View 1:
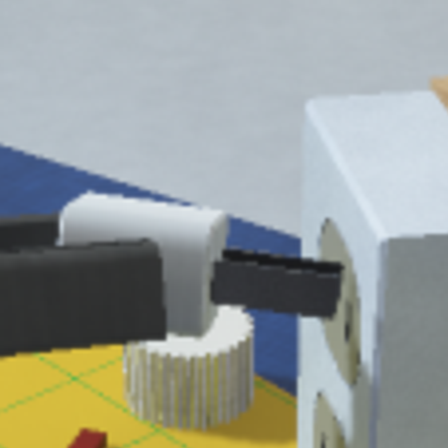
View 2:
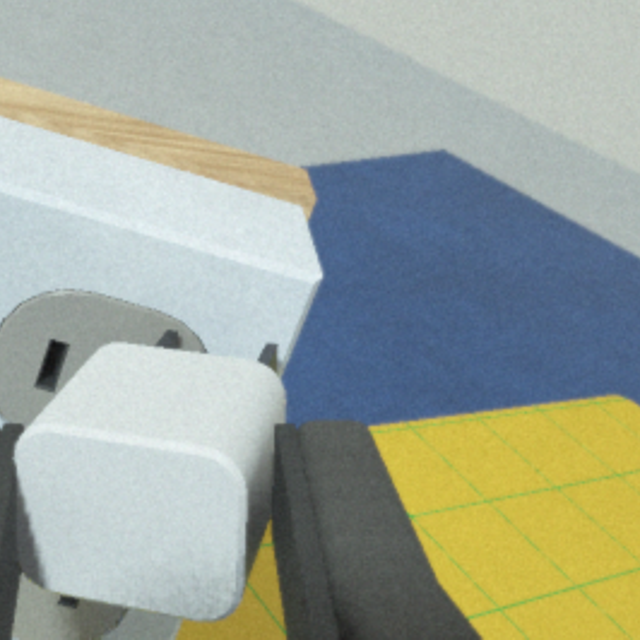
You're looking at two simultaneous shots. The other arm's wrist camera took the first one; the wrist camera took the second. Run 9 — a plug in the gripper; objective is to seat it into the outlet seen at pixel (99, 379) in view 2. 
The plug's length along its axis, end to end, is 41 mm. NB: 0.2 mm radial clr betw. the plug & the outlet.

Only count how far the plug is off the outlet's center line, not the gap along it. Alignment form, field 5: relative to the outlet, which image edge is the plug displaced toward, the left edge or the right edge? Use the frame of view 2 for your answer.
Right edge
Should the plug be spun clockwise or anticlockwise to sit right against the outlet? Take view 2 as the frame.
clockwise
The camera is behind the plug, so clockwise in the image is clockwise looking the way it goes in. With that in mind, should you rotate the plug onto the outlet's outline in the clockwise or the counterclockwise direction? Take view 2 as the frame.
Rotate it in the clockwise direction.
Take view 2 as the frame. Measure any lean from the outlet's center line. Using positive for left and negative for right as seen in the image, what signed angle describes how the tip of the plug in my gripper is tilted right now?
-16°
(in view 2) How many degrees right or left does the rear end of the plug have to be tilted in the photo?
16° right.
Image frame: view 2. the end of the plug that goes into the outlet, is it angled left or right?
right
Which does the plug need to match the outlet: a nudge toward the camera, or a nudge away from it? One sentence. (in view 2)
It needs a nudge away from the camera.
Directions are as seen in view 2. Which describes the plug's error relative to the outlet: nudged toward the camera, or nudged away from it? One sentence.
It's nudged toward the camera.
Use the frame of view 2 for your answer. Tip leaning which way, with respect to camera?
Away from the camera.
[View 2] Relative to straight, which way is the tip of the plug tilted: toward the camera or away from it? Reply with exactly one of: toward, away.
away
